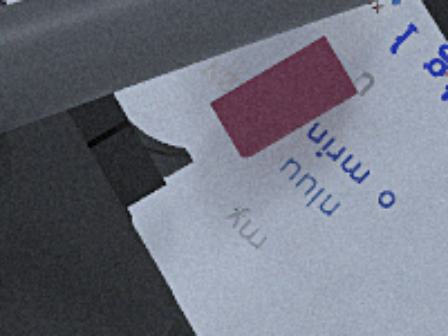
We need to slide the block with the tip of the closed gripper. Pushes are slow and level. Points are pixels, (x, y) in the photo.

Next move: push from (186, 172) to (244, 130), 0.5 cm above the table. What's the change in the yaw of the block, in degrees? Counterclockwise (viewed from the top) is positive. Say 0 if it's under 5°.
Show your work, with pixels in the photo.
In the photo, it goes mostly right.
The center of mass is at (286, 97).
The push's line passes through the center of mass.
Pushing right, through the center of mass, slides it with almost no turn.
Answer: 0
